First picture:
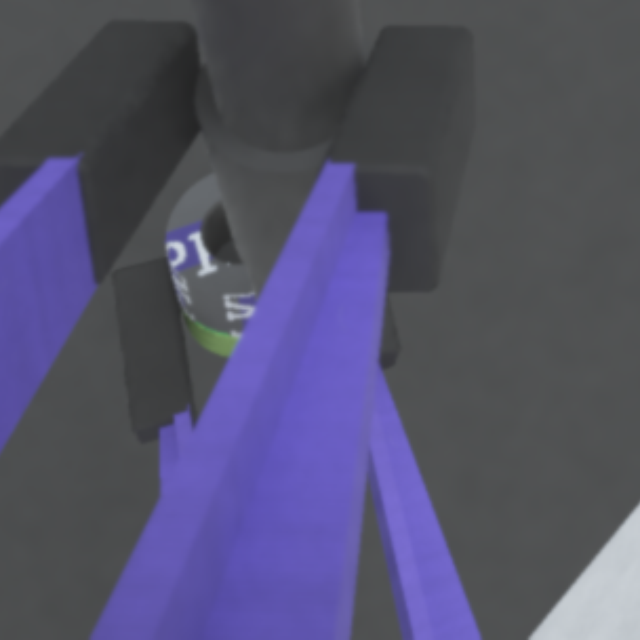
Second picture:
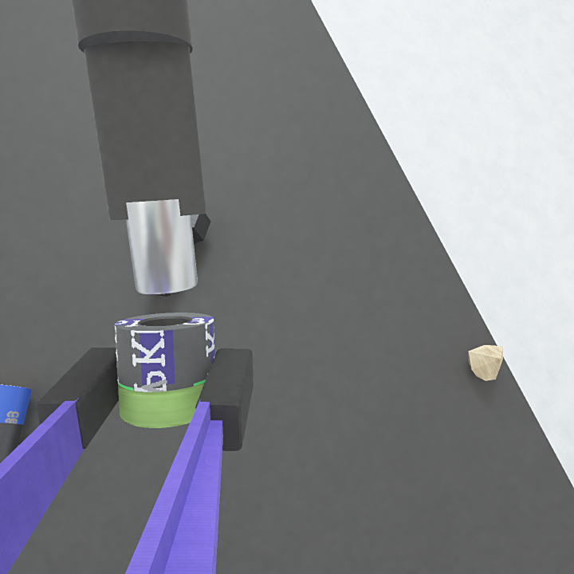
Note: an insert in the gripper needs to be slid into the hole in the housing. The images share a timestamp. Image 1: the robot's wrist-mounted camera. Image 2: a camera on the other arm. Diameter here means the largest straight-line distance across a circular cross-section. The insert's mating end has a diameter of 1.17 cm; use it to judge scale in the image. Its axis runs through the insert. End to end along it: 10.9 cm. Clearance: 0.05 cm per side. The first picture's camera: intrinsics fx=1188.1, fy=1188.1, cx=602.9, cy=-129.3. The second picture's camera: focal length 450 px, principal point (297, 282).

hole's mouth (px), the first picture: (242, 227)
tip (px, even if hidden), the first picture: (331, 333)
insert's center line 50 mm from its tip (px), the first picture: (308, 192)
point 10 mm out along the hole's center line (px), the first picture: (237, 196)
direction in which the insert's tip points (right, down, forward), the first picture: [-0.12, 0.63, 0.76]
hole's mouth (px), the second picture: (165, 320)
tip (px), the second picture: (167, 287)
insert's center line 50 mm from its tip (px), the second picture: (131, 3)
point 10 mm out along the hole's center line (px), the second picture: (163, 282)
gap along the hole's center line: 12 mm
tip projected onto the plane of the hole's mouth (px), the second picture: (170, 348)
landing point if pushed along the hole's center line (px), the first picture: (333, 368)
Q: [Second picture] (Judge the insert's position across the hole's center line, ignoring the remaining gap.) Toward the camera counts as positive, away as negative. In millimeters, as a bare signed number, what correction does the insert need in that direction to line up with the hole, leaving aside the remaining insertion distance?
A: -30
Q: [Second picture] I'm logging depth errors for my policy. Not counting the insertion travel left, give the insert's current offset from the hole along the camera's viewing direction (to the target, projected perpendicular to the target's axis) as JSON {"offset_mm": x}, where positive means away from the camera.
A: {"offset_mm": -30}
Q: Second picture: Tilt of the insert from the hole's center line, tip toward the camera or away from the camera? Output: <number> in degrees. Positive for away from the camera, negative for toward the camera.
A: 5
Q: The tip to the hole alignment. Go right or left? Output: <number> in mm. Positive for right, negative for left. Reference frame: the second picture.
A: -1
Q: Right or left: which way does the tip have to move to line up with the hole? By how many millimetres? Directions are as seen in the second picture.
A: left, 1 mm
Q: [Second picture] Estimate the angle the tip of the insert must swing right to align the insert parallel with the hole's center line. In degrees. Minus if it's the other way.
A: -4
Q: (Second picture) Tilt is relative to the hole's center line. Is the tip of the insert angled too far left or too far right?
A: Too far right
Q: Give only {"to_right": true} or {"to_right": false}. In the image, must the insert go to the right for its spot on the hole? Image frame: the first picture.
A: {"to_right": false}
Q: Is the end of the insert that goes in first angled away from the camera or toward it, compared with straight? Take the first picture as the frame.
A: away
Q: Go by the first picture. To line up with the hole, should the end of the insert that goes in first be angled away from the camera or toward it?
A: toward
